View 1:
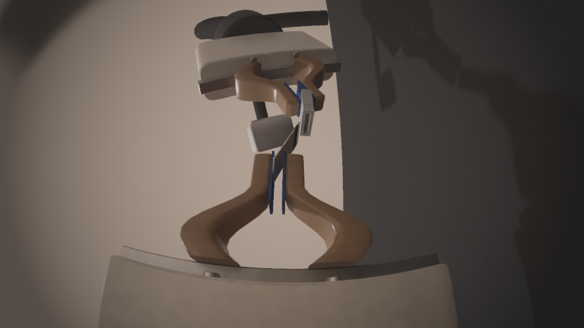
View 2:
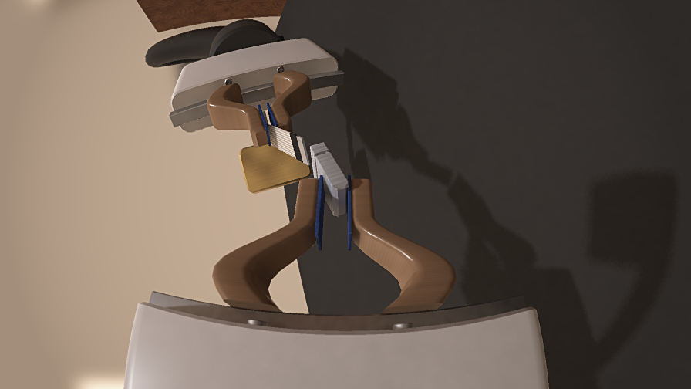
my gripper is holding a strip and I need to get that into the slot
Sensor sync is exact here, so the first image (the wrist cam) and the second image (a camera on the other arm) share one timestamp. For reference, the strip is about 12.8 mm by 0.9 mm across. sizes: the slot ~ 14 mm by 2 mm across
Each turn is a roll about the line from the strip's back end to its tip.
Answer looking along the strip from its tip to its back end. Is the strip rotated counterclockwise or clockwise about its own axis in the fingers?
counterclockwise
